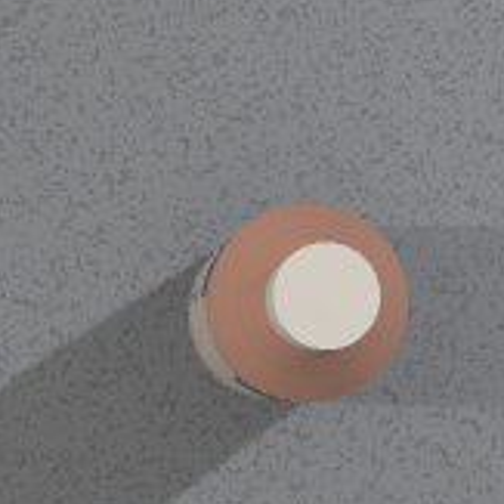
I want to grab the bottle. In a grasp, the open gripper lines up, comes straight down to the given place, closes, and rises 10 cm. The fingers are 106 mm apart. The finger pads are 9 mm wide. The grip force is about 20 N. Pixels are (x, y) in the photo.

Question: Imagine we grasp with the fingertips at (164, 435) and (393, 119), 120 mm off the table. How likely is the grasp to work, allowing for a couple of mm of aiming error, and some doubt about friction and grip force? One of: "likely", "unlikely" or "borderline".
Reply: borderline
